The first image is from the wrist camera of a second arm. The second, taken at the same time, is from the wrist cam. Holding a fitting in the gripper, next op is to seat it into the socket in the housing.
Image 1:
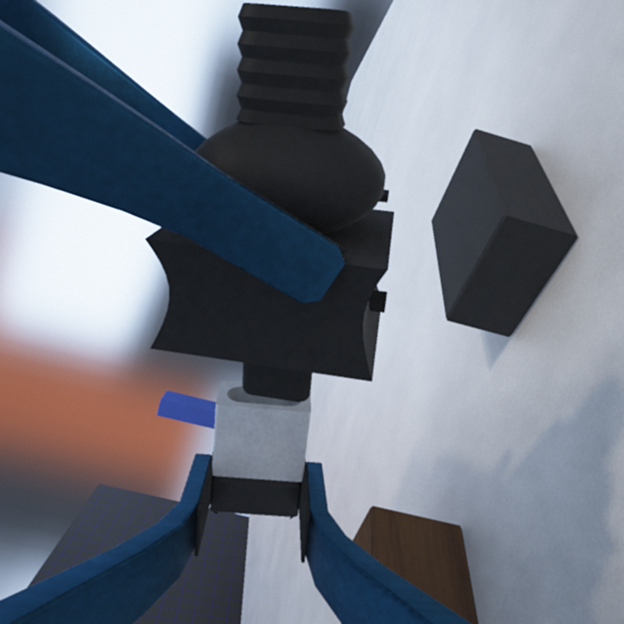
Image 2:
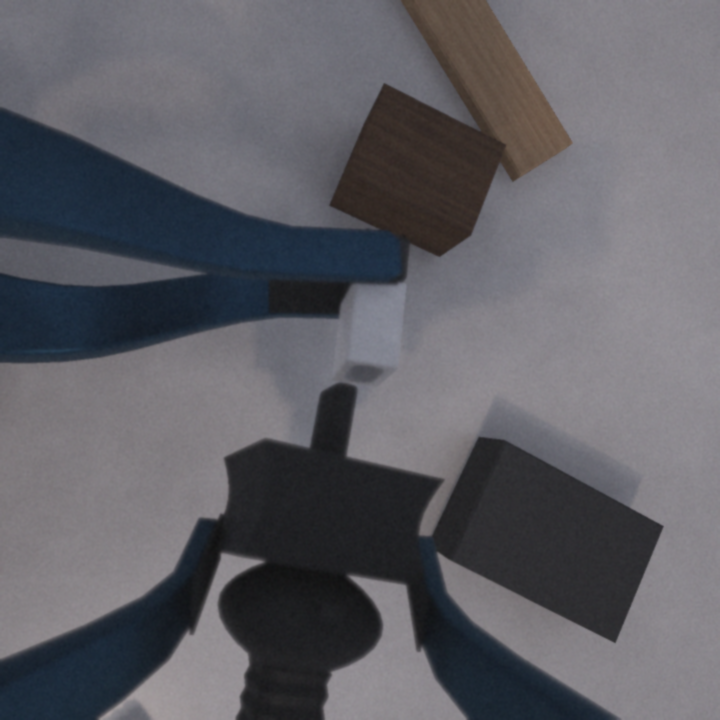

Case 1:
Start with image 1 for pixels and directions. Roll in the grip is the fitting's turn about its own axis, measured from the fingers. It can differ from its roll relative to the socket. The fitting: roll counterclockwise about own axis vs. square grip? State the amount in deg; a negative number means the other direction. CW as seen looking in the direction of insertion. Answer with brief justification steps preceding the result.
Across its tip, its midline runs from [244, 387] to [308, 397]
Square in the fingers, that would run from [243, 393] to [308, 391]
So it's rolled about 18° clockwise
Answer: -18
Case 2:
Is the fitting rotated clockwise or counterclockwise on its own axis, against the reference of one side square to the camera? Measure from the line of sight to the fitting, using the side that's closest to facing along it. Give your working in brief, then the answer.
Across its tip, its midline runs from [244, 387] to [308, 397]
Square to the camera, that would run from [243, 390] to [308, 394]
So it's rolled about 11° clockwise
Answer: Clockwise
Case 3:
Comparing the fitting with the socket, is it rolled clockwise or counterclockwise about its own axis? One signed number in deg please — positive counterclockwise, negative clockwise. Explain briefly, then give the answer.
Across its tip, its midline runs from [244, 387] to [308, 397]
Matched to the socket, that would run from [243, 390] to [308, 394]
So it's rolled about 11° clockwise
Answer: -11
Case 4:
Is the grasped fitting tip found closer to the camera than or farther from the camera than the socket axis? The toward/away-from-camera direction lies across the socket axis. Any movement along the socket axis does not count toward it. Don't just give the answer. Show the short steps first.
Image 1: tip at [276, 392], socket at [264, 396]
Image 2: tip at [338, 390], socket at [363, 374]
Let g be the gap along the axis, d the offset away from image 1's camera, and s the offset to the right in image 1
s ≈ 1.9 mm
In image 1 it looks 0.8 mm out along the axis: 0.87 g + 0.5 d - 0.01 s = 0.8
In image 2 it looks -3.9 mm across the axis (right is positive): 0.98 d - 0.19 s = -3.9
Solving: g = 3.0 mm, d = -3.6 mm
Answer: Closer
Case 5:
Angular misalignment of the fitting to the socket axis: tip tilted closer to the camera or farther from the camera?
Farther
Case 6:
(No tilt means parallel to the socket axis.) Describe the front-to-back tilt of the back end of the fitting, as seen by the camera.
Leaning toward the camera
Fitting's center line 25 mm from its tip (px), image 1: [284, 254]
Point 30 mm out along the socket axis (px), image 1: [279, 232]
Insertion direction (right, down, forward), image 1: [-0.11, 0.93, 0.36]
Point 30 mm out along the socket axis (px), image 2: [343, 552]
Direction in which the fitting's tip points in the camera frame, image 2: [0.16, -0.94, 0.30]
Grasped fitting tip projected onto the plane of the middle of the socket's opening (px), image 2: [340, 373]
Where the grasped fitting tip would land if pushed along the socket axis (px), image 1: [274, 407]
